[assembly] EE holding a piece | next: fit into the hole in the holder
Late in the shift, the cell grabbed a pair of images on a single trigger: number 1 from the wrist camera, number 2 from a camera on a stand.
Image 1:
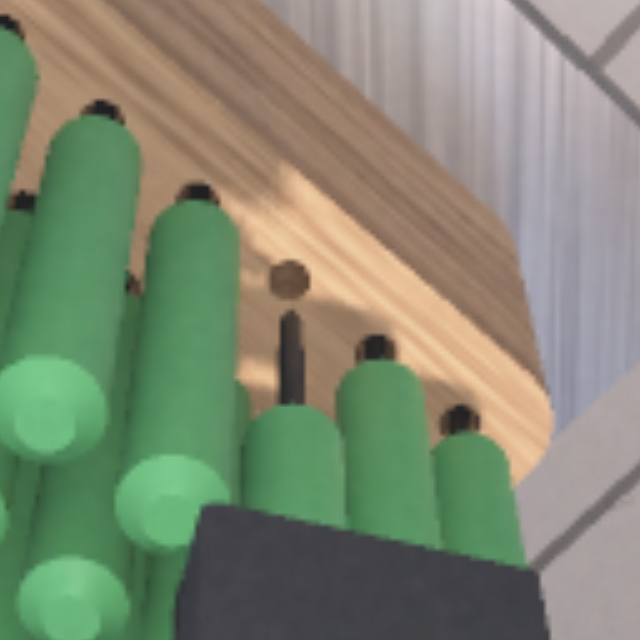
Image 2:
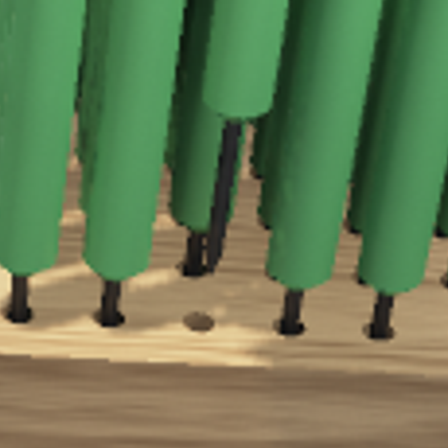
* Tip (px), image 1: (290, 309)
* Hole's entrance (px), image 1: (288, 280)
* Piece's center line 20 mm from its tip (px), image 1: (291, 414)
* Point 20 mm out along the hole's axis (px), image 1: (289, 379)
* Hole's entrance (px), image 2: (198, 322)
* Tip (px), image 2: (210, 275)
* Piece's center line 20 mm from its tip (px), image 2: (230, 139)
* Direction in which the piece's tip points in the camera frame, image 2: [-0.08, 0.79, 0.61]
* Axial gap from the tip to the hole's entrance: 7.8 mm
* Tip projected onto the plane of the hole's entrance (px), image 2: (202, 326)
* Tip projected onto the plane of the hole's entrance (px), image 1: (290, 272)
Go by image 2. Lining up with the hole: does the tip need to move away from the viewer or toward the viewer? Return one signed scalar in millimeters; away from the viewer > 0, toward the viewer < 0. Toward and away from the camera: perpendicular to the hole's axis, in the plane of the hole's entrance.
0.6
